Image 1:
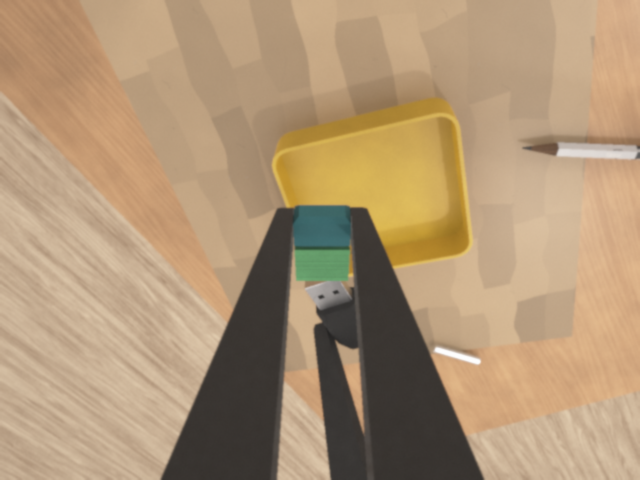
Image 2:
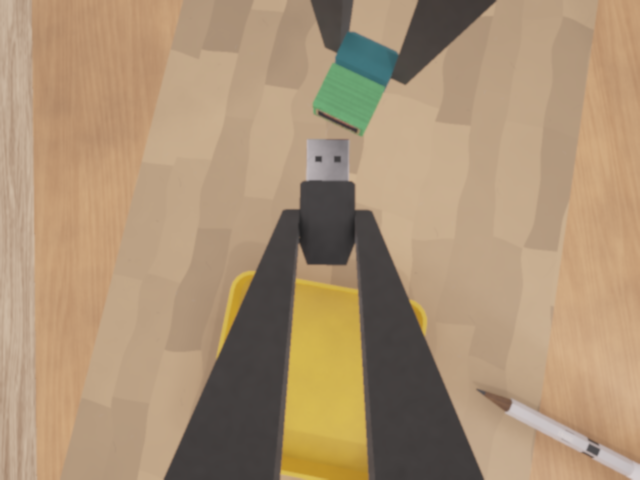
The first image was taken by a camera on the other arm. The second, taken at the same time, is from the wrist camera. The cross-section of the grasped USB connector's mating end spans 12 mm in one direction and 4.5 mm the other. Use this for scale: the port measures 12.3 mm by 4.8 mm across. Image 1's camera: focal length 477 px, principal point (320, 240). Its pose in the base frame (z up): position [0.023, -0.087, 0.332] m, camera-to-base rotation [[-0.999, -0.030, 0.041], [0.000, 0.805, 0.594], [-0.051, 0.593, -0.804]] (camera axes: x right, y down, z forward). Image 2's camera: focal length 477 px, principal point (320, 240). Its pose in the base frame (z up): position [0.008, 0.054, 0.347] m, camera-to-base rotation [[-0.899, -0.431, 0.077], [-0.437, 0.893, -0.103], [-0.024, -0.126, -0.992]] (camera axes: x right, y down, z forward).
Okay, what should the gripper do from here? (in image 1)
Tilt the grasped USB connector's tail end 25° left, pivoting on its tip. Shift the grasped USB connector 2.6 mm towards the camera. Then push it straight in.

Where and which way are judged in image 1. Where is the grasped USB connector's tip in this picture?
(321, 278)

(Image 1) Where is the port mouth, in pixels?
(322, 272)

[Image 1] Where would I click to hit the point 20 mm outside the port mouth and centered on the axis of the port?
(322, 314)

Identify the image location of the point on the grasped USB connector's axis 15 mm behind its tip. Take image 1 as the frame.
(339, 306)

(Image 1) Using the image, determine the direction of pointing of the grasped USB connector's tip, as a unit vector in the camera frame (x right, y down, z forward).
[-0.43, -0.67, -0.60]

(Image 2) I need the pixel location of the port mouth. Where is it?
(337, 121)

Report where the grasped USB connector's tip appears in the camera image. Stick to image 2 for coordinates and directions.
(328, 140)

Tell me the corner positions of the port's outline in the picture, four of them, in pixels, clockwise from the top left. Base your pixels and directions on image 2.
(317, 109), (358, 128), (357, 133), (318, 115)

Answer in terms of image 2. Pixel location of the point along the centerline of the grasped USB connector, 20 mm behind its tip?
(327, 210)

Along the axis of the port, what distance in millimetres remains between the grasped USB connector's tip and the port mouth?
5.4 mm

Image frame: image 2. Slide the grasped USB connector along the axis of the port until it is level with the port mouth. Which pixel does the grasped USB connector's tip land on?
(336, 123)

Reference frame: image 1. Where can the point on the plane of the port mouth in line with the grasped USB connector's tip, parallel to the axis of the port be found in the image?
(321, 266)

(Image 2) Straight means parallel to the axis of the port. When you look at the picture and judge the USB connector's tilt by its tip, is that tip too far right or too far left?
The tip is too far left.

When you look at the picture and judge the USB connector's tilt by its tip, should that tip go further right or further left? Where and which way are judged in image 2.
The tip should go further right.
